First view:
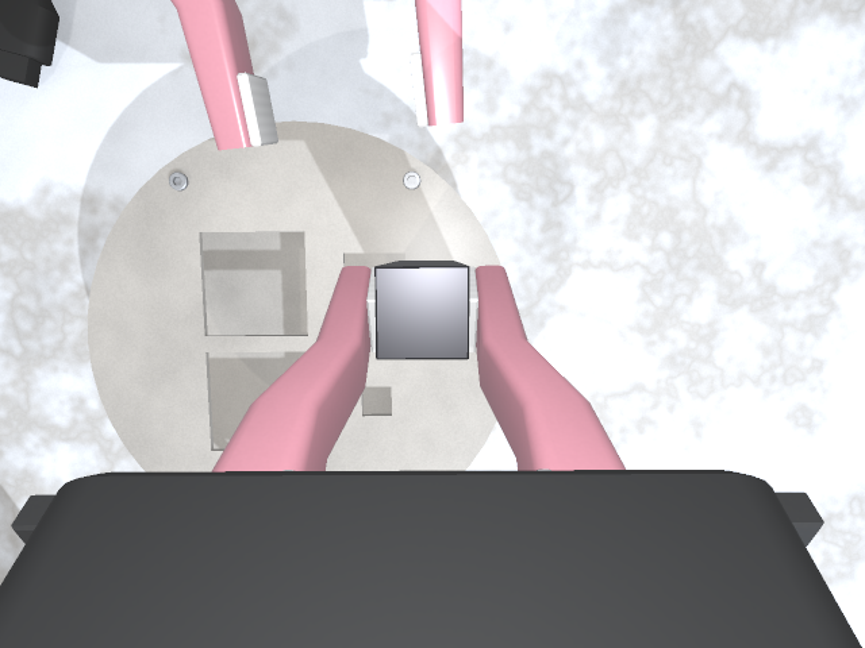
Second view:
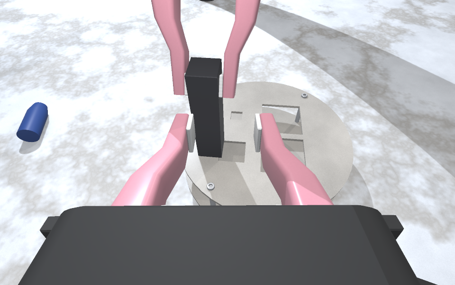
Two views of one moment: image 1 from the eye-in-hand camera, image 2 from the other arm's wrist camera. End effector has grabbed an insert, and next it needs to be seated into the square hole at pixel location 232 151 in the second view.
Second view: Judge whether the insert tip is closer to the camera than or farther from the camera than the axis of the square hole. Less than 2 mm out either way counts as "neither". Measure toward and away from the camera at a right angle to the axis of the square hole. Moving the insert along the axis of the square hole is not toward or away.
farther
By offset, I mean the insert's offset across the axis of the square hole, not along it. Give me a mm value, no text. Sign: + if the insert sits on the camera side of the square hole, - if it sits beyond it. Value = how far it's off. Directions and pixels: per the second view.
-4.8
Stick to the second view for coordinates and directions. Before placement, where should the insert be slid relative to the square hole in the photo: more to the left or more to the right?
It should be slid more to the right.
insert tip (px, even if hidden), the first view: [426, 288]
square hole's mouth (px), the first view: [374, 284]
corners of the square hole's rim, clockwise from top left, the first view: [343, 253], [405, 253], [405, 314], [344, 314]
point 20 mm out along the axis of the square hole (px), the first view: [368, 287]
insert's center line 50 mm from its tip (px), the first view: [424, 299]
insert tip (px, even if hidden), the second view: [211, 147]
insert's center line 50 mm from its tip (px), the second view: [207, 107]
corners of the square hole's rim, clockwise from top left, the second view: [221, 140], [245, 142], [244, 162], [218, 160]
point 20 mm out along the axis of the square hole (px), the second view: [232, 136]
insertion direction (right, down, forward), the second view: [0.01, 0.63, 0.77]
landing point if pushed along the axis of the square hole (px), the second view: [211, 147]
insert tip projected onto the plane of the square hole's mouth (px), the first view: [426, 288]
